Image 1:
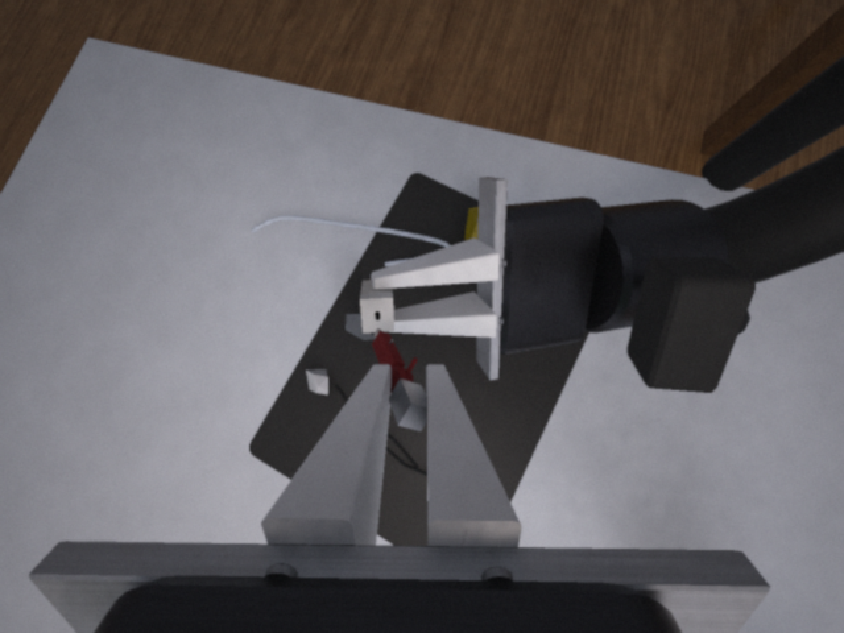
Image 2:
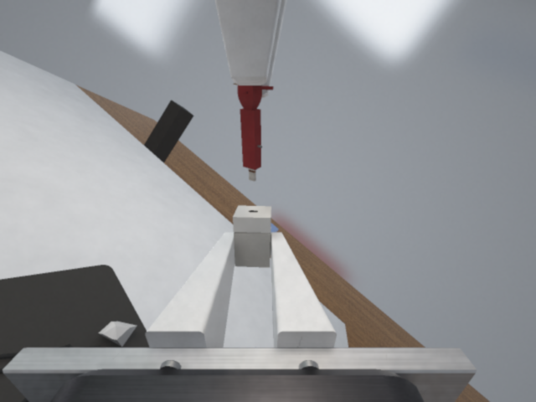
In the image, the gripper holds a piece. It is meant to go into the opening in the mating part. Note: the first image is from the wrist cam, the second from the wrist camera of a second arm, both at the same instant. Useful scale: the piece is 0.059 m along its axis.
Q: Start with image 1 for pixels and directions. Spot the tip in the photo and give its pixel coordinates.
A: (377, 331)
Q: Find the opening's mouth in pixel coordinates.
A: (377, 315)
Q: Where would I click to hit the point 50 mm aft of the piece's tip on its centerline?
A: (407, 398)
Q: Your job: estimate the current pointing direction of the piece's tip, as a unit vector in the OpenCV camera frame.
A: [-0.30, -0.39, 0.87]
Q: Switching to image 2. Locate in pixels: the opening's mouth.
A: (253, 211)
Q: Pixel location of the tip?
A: (252, 180)
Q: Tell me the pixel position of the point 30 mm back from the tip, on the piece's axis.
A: (250, 116)
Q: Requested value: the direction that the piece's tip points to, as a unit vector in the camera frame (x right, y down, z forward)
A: [0.00, 0.86, 0.51]
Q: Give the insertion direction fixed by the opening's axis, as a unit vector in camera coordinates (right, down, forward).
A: [-0.01, 0.95, 0.32]
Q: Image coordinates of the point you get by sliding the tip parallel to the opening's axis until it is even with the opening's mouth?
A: (252, 211)
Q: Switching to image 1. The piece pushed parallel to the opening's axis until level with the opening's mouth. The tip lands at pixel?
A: (377, 316)
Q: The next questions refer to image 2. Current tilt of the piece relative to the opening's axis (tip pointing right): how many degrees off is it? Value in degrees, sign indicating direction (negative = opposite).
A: 1
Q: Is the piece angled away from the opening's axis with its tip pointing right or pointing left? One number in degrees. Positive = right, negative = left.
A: 1
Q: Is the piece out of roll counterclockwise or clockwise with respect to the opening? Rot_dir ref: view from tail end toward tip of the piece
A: clockwise
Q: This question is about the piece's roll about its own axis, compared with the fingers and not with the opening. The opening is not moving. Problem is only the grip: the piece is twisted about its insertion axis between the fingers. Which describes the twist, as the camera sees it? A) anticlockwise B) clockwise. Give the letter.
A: B
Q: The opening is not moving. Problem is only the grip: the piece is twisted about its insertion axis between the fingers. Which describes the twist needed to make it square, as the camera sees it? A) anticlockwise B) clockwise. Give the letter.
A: A
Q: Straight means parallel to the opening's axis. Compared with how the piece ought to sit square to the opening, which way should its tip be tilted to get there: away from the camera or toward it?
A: Toward it
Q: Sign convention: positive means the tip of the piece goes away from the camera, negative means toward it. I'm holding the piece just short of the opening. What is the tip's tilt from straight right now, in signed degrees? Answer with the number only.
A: 12
